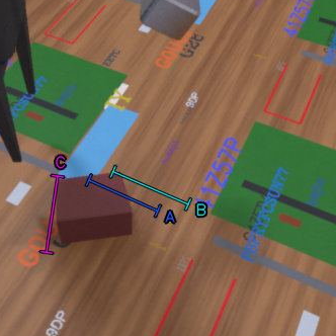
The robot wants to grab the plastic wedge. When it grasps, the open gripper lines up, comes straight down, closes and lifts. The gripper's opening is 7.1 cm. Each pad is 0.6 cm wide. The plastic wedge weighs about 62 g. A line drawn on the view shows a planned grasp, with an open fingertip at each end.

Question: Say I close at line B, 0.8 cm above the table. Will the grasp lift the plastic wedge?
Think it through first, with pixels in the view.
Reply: Open fingertips: [113, 171] and [188, 204]
Way in: clear.
The fingers overlap it by 0.1 cm from their tips.
They meet a corner or a slope.
That's too steep for friction to hold.
Answer: No.
